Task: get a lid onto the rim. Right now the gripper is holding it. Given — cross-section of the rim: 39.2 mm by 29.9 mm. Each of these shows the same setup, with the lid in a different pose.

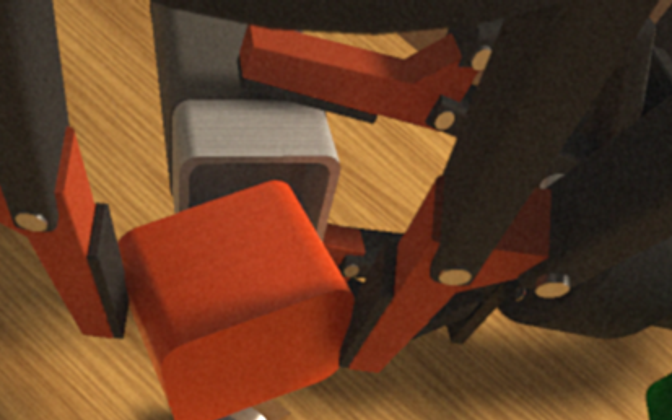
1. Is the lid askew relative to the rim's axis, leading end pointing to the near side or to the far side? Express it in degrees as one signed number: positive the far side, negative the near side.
-5.5
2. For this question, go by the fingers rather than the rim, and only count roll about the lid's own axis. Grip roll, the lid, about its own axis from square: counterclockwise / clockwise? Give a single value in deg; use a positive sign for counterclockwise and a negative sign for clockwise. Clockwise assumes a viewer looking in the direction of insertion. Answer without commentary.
8.3
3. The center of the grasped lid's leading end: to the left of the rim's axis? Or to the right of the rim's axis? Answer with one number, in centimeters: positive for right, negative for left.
-1.36
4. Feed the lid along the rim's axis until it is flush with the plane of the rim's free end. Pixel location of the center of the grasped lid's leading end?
(201, 213)

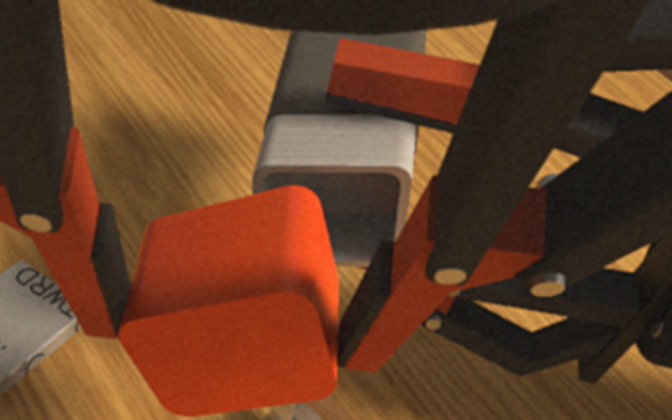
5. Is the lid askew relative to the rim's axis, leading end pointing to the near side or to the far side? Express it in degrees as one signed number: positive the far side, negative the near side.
1.2
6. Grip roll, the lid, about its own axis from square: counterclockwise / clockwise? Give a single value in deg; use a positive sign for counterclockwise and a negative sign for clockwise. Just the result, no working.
23.4
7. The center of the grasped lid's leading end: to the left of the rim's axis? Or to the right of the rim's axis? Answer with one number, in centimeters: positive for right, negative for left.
-1.90
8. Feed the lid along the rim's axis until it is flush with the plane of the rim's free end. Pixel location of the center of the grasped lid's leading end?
(257, 204)

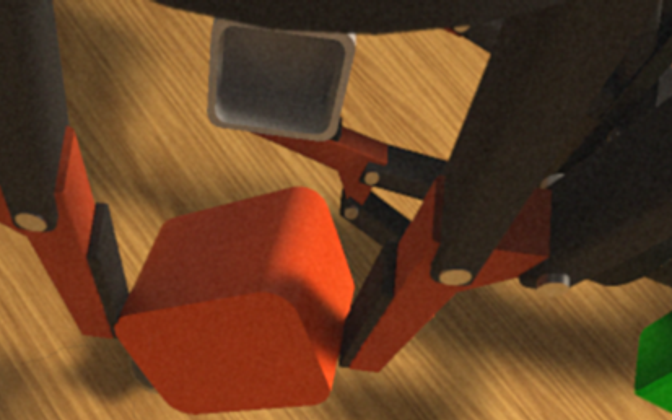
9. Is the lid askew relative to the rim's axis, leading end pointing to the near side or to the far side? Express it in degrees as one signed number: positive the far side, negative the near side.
0.2
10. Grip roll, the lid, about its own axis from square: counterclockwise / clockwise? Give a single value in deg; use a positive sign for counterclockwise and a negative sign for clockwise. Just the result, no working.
29.4
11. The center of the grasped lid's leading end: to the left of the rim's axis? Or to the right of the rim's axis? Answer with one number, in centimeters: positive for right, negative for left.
-0.04
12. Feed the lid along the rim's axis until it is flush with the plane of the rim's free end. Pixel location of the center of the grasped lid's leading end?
(273, 108)

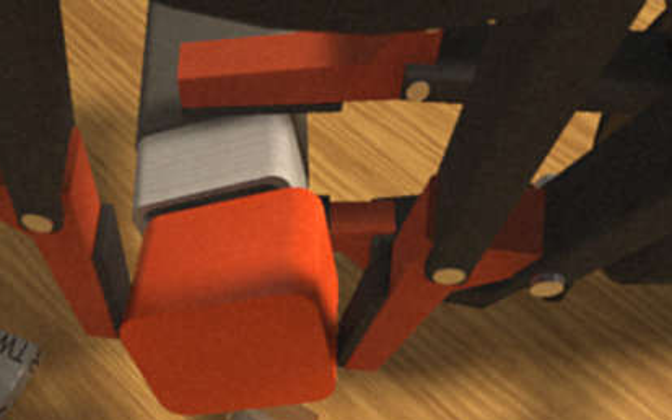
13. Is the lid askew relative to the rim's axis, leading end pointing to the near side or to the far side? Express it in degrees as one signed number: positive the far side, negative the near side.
10.6
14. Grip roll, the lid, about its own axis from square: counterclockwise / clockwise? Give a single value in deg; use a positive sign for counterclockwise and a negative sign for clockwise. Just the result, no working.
21.7
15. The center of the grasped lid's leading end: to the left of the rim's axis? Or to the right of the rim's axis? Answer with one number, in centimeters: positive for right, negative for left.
0.51
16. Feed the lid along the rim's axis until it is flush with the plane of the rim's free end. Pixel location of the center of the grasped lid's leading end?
(243, 236)

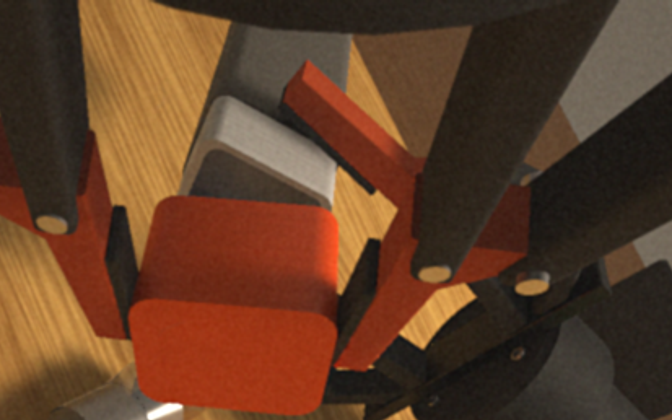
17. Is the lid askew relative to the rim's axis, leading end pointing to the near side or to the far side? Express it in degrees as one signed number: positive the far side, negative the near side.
-1.9
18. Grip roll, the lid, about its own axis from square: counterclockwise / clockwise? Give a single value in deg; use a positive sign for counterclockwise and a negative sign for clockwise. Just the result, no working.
3.1
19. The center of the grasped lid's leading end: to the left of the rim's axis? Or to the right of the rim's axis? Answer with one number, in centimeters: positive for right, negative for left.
0.11
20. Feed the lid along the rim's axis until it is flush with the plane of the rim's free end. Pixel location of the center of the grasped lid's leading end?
(257, 193)

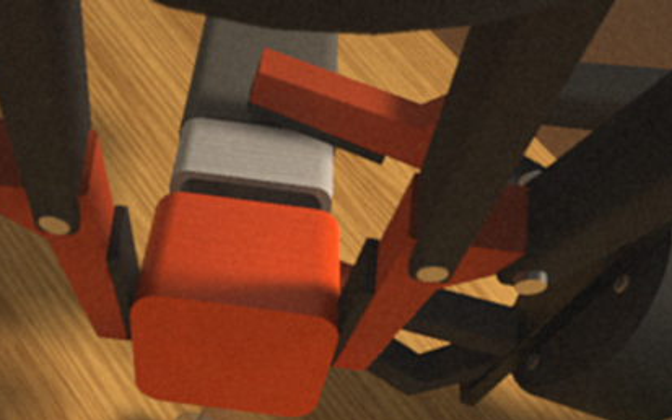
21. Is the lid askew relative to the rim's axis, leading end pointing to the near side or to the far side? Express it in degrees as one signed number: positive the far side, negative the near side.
0.0
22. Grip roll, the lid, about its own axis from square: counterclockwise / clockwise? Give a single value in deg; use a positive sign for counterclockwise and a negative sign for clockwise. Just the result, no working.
0.0
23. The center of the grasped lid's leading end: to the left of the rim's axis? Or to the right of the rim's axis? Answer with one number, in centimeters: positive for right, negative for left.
0.00
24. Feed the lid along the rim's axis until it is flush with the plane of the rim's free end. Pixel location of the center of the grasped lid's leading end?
(246, 232)

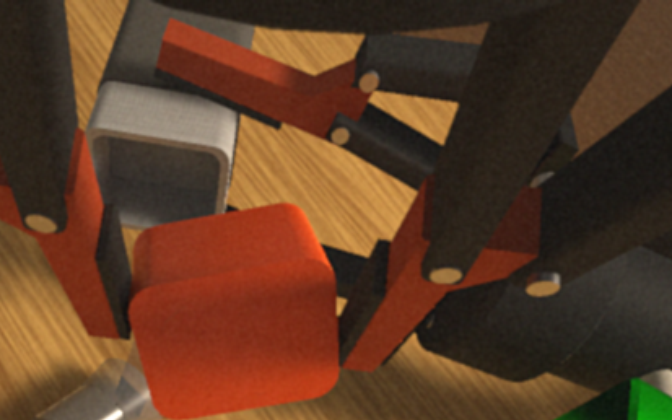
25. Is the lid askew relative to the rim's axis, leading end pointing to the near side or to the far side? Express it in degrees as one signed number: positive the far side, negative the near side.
19.9
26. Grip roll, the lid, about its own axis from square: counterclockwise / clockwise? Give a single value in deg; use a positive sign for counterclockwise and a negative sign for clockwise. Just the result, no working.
14.5
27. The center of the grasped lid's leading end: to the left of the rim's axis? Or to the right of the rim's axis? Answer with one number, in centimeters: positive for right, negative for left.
2.29
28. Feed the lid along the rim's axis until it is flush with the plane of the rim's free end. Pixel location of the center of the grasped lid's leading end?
(238, 199)

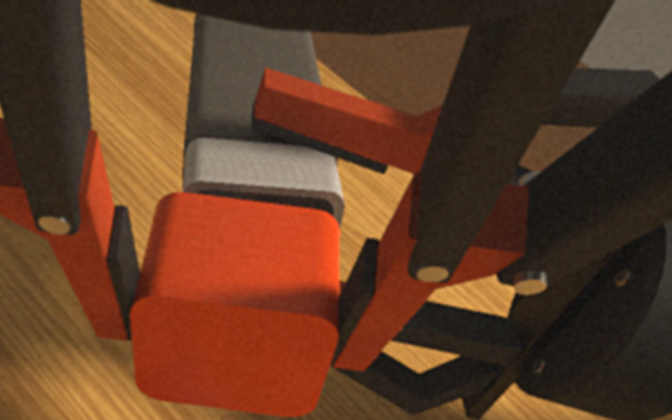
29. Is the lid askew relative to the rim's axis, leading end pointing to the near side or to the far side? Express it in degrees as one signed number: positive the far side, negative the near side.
-6.6
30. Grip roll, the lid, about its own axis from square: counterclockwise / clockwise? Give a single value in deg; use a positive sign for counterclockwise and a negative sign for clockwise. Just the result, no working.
0.0
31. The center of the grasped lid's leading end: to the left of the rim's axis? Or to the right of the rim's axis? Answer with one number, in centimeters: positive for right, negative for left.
-0.41
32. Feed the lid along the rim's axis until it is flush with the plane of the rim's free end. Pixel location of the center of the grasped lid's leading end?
(242, 243)
